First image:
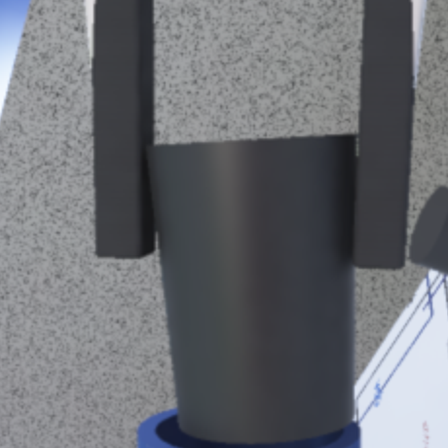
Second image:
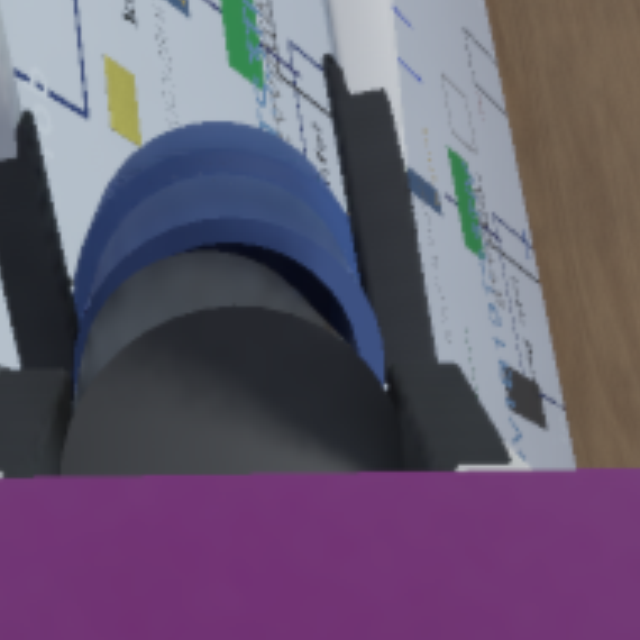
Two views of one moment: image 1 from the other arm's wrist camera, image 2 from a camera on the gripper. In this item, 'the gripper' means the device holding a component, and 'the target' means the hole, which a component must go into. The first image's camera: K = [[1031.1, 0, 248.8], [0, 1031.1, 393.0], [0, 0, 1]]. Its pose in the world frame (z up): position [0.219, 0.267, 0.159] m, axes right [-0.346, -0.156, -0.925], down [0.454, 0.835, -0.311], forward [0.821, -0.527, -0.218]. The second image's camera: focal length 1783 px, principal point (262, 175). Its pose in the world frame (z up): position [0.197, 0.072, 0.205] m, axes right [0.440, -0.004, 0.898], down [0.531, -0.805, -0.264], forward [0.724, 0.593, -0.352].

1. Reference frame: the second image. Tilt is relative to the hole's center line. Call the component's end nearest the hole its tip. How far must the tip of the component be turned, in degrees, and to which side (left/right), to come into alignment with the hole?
3 degrees, right

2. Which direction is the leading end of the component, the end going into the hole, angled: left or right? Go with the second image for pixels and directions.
left

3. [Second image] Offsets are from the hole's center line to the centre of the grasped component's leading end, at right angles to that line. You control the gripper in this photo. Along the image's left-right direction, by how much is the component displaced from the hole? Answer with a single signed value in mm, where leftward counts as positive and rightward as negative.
+3.0 mm

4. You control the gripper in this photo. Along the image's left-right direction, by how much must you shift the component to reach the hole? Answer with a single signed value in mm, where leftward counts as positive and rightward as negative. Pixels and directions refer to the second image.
-3.0 mm
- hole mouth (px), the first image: (249, 428)
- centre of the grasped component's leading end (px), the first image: (266, 418)
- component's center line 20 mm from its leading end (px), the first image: (260, 299)
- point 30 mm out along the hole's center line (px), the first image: (249, 249)
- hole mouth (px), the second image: (229, 371)
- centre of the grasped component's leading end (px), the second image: (204, 372)
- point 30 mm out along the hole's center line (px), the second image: (235, 435)
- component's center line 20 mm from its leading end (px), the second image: (216, 412)
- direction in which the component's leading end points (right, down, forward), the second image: [-0.10, -0.11, 0.99]
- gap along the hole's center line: 2.0 mm
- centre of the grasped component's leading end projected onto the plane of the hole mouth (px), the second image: (204, 368)
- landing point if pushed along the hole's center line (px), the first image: (266, 430)
